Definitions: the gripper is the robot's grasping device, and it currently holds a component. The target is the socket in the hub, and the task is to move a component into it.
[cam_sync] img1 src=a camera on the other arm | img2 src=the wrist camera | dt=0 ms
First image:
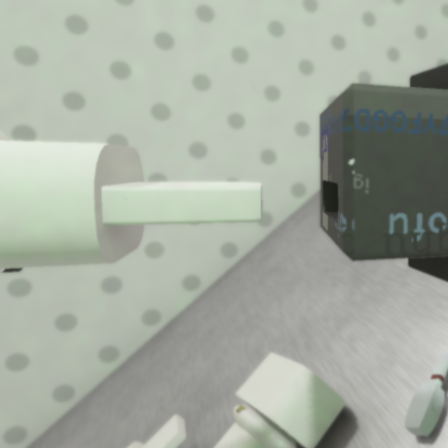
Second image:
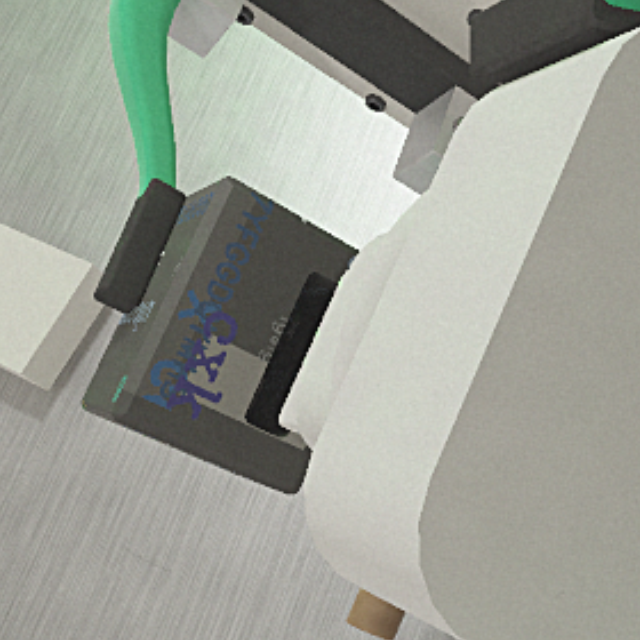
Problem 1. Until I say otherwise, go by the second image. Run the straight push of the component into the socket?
Yes. It's lined up and straight, so push it straight in.

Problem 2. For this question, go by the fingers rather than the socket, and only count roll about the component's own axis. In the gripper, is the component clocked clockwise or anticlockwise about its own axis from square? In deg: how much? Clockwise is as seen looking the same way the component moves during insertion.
26° clockwise
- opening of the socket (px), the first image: (329, 199)
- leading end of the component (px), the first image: (261, 200)
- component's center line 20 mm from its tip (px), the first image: (156, 200)
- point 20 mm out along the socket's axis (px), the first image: (233, 200)
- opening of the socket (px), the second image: (298, 355)
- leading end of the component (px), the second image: (329, 354)
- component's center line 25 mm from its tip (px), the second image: (394, 356)
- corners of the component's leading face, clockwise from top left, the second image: (344, 272), (379, 292), (314, 437), (277, 420)
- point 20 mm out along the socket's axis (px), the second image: (341, 356)
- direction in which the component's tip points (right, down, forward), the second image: [-0.50, -0.09, 0.86]
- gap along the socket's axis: 14.4 mm
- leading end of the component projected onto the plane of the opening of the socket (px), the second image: (298, 354)
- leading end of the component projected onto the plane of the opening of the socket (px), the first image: (329, 199)

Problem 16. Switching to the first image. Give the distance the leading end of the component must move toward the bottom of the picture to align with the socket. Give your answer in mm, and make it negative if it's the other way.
0.0

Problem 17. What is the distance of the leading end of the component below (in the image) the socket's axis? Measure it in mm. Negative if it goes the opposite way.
0.0
